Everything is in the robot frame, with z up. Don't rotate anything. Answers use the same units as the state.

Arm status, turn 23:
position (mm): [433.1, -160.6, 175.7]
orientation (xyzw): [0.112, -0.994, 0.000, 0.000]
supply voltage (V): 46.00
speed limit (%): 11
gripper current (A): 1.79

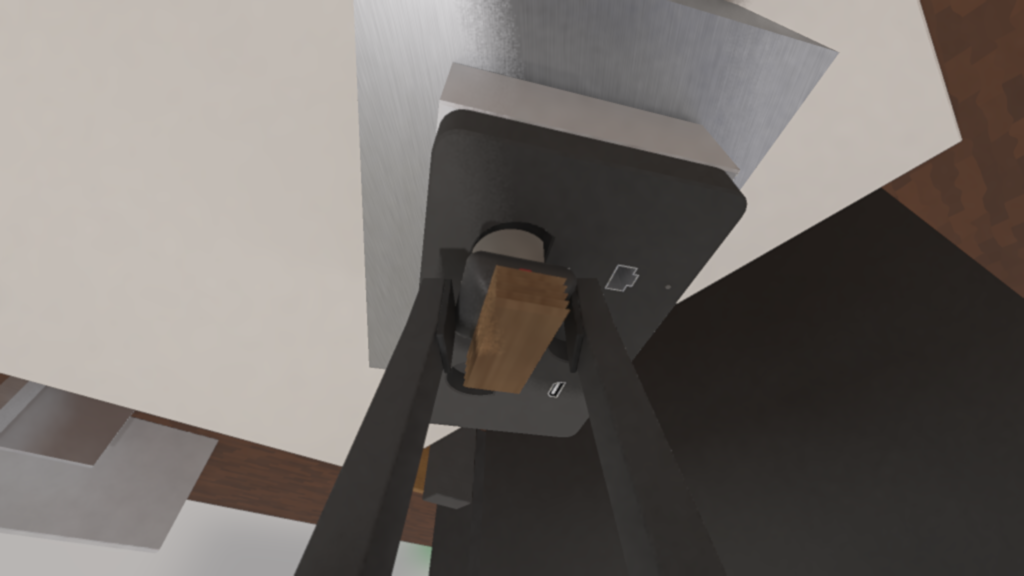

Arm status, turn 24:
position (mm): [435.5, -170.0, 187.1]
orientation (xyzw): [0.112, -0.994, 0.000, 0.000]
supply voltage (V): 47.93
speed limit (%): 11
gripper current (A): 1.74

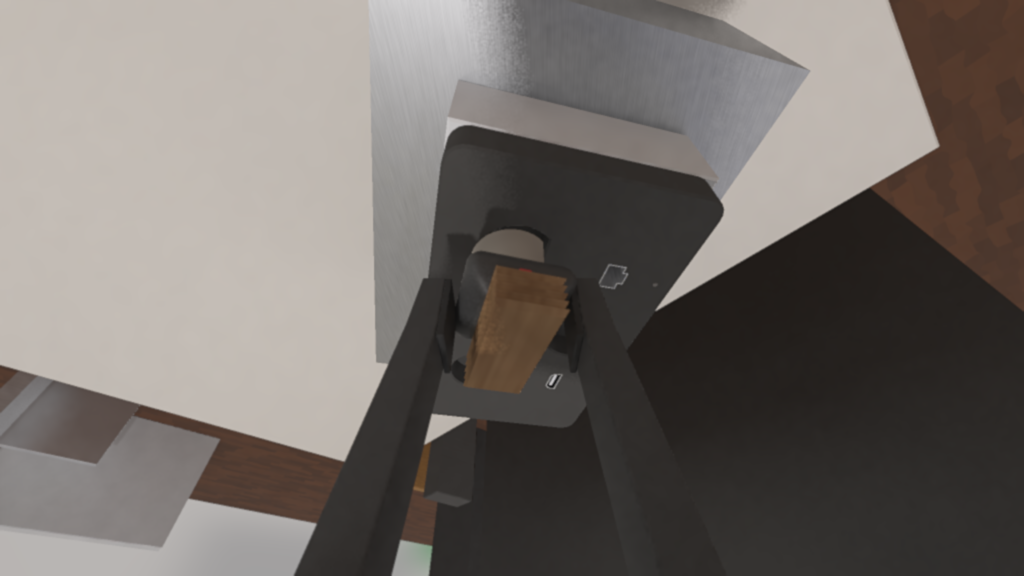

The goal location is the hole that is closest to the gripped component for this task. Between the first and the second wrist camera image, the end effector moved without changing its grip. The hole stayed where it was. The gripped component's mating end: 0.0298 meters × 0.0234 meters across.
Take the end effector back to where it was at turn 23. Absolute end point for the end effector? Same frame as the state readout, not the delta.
[433.1, -160.6, 175.7]
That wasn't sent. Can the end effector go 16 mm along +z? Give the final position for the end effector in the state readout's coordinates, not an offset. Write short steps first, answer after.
Now at [435.5, -170.0, 187.1]
Move by [0.0, 0.0, 16.0]
x: 435.5 + 0.0 = 435.5
y: -170.0 + 0.0 = -170.0
z: 187.1 + 16.0 = 203.1
Answer: [435.5, -170.0, 203.1]
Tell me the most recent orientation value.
[0.112, -0.994, 0.000, 0.000]
